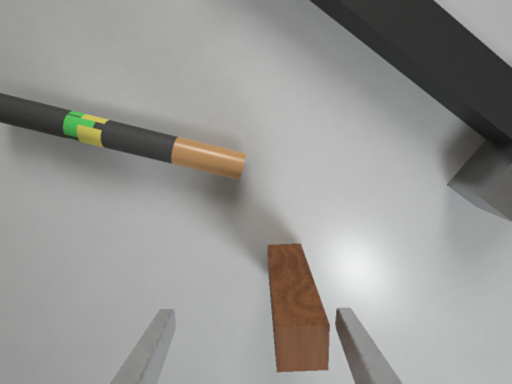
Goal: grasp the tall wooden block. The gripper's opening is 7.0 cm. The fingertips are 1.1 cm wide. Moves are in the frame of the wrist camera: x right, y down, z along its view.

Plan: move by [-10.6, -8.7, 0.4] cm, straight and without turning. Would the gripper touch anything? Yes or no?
Yes

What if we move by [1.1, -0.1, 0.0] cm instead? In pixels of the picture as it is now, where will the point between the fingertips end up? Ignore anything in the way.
[280, 313]

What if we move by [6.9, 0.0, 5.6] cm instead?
[363, 277]

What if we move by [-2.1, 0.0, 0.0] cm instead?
[206, 317]

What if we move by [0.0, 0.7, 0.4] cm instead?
[255, 329]

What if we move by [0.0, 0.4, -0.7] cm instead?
[255, 335]

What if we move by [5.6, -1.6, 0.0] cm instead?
[383, 281]

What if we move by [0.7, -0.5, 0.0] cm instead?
[270, 305]
